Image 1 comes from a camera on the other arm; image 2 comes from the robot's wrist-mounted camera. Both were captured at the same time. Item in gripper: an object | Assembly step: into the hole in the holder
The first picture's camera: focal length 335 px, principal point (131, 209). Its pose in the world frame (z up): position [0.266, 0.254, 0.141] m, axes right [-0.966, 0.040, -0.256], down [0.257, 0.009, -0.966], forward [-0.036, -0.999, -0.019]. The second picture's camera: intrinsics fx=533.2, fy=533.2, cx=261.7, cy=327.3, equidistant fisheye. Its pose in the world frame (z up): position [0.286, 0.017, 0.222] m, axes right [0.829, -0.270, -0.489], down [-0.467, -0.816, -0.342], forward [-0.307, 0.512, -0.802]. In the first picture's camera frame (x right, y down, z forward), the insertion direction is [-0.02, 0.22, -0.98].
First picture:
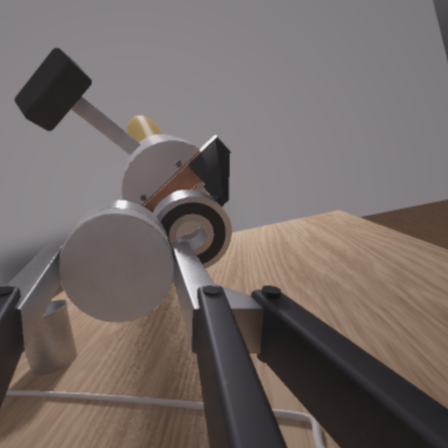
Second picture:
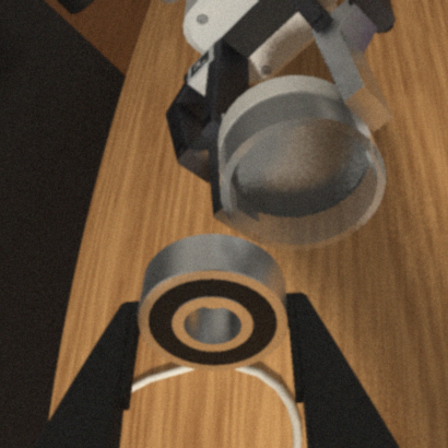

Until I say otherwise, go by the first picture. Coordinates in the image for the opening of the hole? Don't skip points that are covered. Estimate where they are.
(119, 248)
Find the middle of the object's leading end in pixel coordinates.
(191, 235)
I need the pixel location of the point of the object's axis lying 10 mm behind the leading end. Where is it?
(188, 228)
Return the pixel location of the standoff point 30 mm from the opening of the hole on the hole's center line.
(122, 229)
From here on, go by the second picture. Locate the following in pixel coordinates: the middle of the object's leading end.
(213, 289)
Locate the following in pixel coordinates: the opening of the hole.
(304, 190)
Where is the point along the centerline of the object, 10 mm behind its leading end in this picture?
(212, 317)
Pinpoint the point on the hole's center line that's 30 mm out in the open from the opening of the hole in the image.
(324, 275)
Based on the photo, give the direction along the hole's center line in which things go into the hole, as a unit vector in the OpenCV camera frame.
[-0.08, -0.78, 0.62]
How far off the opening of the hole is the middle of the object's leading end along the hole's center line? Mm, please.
12.1 mm
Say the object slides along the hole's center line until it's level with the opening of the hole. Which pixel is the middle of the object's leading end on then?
(212, 257)
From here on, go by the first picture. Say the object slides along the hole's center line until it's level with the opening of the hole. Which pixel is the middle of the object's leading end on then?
(195, 243)
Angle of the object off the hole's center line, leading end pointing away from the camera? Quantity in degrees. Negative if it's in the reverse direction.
4
